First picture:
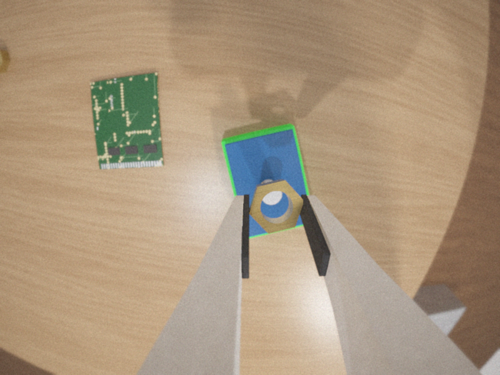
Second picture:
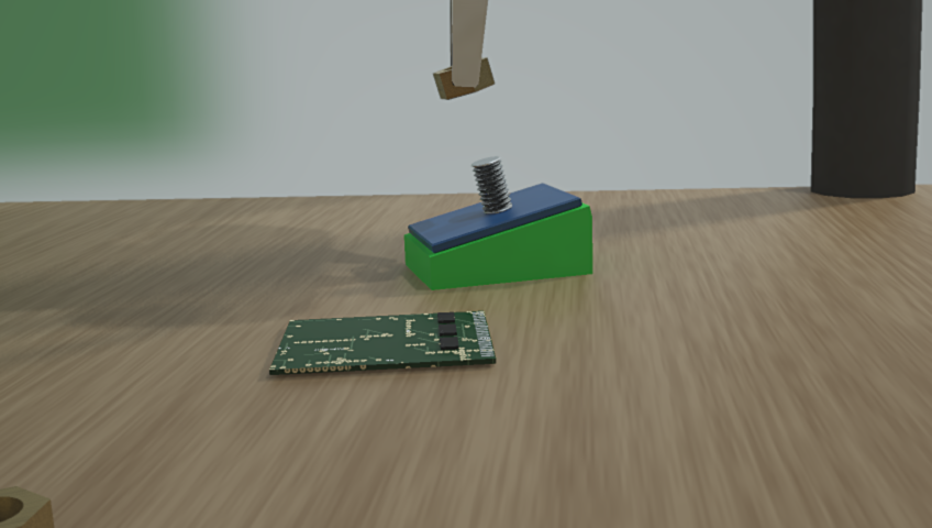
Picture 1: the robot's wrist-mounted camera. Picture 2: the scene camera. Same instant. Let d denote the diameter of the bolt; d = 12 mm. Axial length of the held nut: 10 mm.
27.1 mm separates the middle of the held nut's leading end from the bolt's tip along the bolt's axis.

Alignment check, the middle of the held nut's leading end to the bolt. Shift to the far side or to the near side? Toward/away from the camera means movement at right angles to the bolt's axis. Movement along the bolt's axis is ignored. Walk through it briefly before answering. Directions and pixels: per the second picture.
Leading end at [467, 91], bolt at [485, 160]
Gap along the axis ≈ 27.1 mm
Pushed straight on, it lands at [485, 161]
Its miss has a component of 0.5 px to the near side
Scale that way ≈ 0.48 px/mm
Offset = 0.5 / 0.48 = 1.0 mm
Final answer: far side

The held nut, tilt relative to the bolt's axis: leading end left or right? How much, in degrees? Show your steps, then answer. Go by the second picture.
Leading end at [467, 91]
10 mm back along its center line: [459, 65]
If it were straight, that would be at [461, 65]
The difference has a component of 1.2 px left
At about 2.7 px/mm, that's 1.2 / 2.7 = 0.4 mm
Its rear end leans asin(0.4 / 10) = 2° that way, so its leading end points right
Final answer: 2 deg right

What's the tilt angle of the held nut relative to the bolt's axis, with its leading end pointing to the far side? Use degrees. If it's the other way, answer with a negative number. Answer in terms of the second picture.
-1
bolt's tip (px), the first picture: [271, 194]
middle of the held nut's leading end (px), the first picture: [274, 203]
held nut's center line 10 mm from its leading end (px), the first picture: [276, 207]
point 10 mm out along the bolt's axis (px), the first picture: [272, 197]
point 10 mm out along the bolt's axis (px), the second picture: [479, 135]
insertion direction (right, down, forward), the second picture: [0.25, 0.93, 0.27]
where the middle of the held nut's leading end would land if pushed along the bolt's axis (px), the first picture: [269, 193]
